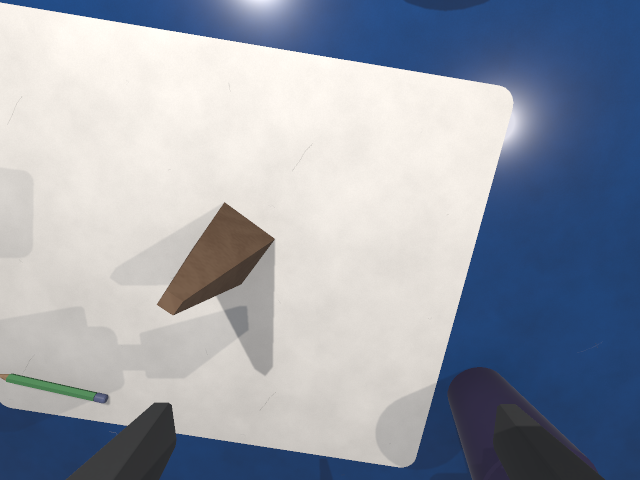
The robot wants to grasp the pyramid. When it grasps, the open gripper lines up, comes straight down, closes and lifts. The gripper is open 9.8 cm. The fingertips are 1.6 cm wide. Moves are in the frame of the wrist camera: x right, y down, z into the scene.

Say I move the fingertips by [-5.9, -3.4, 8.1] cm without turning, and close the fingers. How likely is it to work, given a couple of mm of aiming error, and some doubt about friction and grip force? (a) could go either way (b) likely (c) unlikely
b

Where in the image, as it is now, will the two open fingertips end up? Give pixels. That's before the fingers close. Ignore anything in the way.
[127, 281] and [307, 280]

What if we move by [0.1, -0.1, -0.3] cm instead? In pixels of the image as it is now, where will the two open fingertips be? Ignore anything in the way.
[174, 423] and [503, 425]

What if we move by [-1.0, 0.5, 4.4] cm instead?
[194, 380] and [420, 381]

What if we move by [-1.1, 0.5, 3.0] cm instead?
[179, 395] and [428, 396]
